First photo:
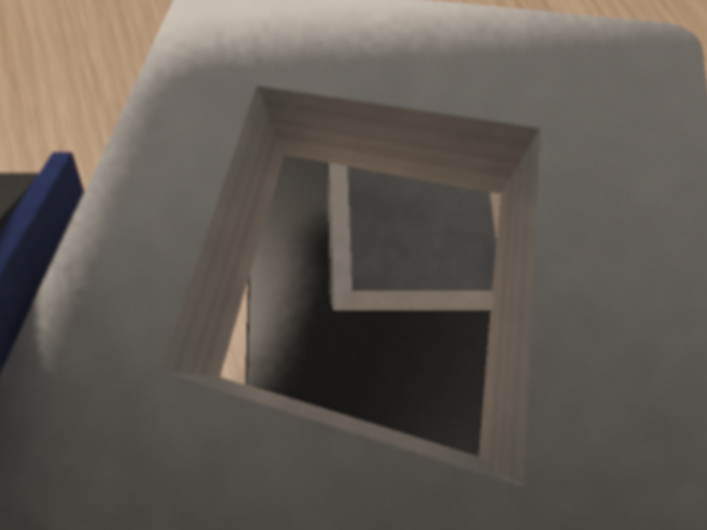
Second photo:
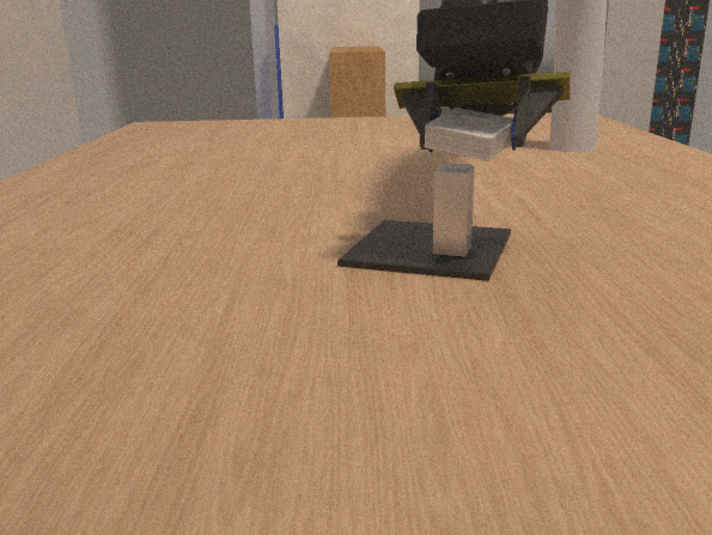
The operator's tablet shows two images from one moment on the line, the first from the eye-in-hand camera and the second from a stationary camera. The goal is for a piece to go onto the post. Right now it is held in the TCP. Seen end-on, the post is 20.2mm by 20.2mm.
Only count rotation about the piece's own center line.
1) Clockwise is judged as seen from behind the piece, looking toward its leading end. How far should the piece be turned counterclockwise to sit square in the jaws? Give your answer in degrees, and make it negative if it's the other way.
15
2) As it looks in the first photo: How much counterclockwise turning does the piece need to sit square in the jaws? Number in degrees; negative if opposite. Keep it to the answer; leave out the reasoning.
15
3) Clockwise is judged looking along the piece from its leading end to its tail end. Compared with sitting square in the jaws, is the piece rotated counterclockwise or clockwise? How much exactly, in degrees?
counterclockwise, 15°
